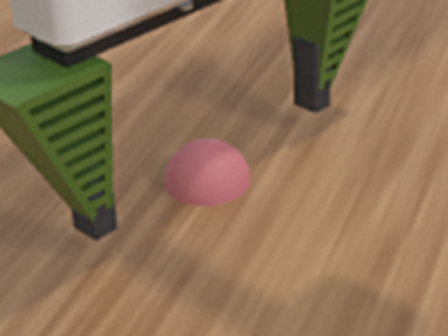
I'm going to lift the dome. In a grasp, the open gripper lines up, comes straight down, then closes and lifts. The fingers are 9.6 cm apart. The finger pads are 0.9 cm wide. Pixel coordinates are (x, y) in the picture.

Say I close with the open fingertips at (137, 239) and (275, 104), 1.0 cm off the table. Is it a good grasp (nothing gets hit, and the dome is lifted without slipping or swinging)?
No
